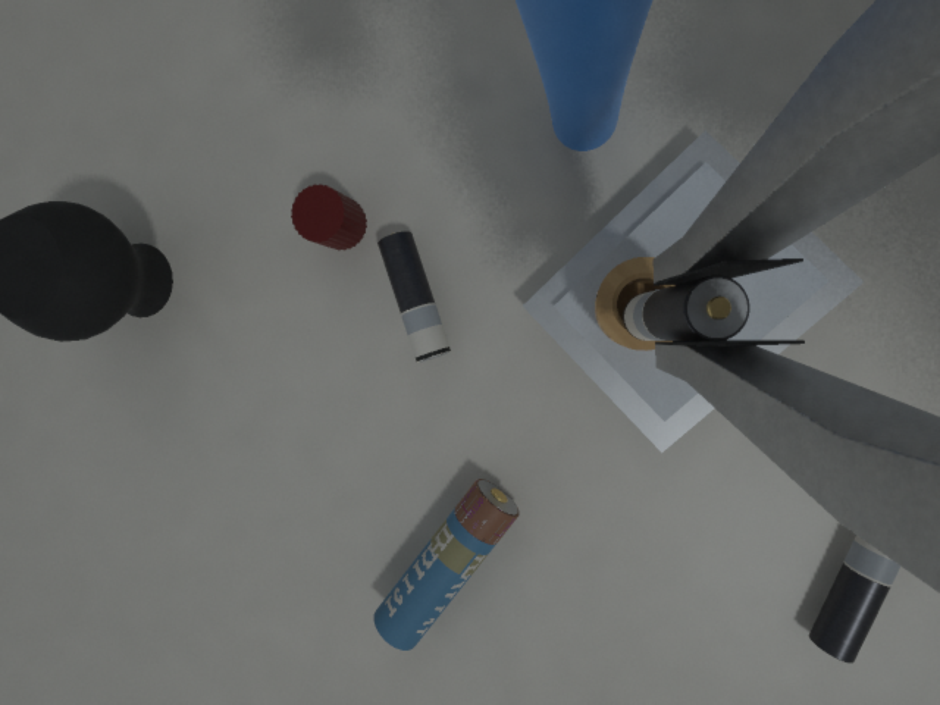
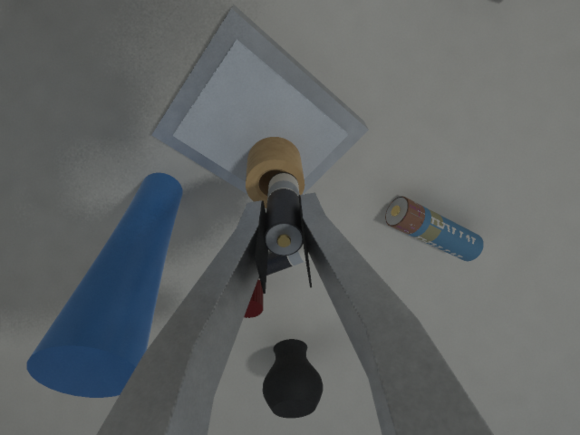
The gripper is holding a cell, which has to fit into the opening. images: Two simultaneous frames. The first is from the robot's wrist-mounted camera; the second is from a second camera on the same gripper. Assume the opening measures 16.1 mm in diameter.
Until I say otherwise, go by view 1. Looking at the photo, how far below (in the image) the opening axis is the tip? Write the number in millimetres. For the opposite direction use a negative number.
4.1
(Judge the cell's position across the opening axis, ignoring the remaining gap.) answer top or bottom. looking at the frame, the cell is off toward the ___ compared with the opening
bottom
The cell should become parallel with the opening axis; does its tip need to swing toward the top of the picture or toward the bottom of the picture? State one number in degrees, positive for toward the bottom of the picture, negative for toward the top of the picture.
-1
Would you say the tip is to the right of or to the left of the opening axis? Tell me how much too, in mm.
right, 0.5 mm
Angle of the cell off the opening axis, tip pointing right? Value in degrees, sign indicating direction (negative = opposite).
-11
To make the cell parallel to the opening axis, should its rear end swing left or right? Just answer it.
left
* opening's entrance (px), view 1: [644, 303]
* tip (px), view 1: [646, 317]
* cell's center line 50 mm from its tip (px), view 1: [717, 308]
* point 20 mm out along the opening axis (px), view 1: [651, 300]
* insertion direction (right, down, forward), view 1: [0.20, -0.04, 0.98]
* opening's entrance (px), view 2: [275, 185]
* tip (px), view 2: [283, 185]
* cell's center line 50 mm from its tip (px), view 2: [283, 239]
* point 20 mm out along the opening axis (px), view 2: [276, 210]
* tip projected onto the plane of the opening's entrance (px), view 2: [283, 184]
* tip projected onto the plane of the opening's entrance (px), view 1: [645, 317]
